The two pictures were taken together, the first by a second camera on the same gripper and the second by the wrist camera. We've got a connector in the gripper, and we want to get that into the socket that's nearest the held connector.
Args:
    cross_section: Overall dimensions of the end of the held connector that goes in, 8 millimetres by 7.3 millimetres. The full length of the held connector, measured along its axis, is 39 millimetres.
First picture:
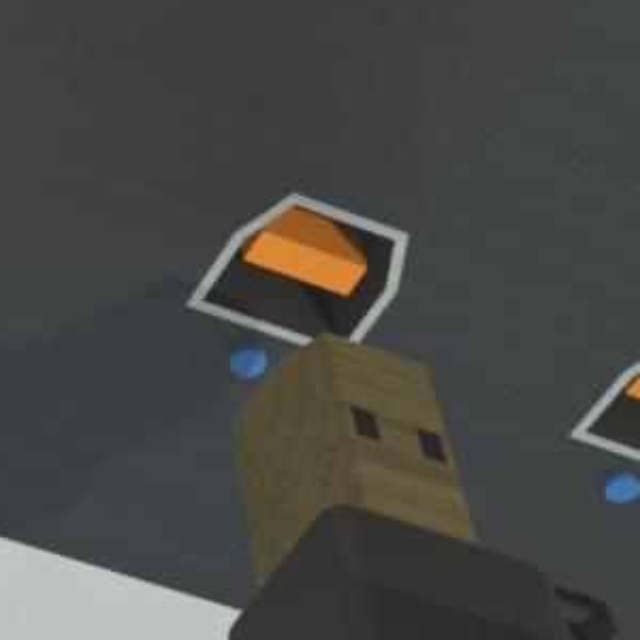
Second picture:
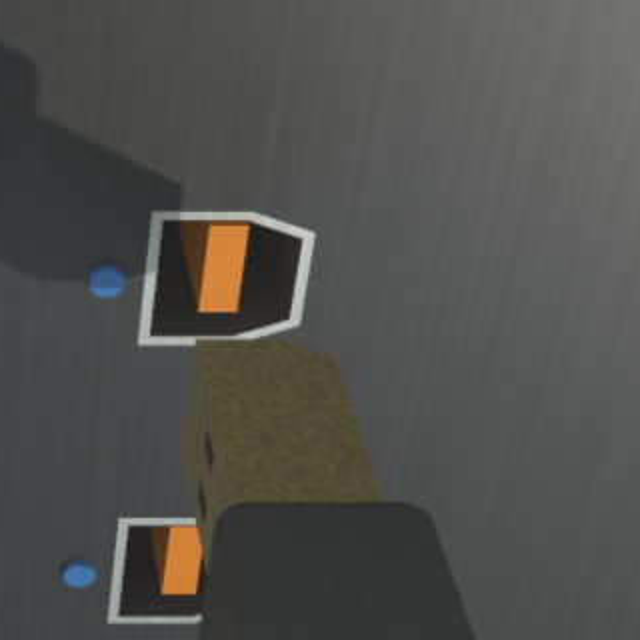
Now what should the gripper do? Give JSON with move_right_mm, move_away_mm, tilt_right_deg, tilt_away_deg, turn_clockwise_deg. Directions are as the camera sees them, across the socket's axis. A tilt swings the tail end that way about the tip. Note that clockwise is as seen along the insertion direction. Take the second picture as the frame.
{"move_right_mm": 0.0, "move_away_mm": 0.0, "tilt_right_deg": 0, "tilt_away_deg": 0, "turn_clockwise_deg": 0}
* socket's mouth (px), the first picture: (308, 273)
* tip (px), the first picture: (337, 394)
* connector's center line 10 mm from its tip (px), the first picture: (376, 560)
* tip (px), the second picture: (256, 392)
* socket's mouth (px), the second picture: (225, 279)
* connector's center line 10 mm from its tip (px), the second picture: (298, 547)
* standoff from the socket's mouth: 8.7 mm
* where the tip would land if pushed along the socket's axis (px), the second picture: (226, 279)
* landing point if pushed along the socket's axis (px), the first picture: (308, 273)

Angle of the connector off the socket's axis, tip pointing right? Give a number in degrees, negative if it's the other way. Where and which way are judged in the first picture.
0
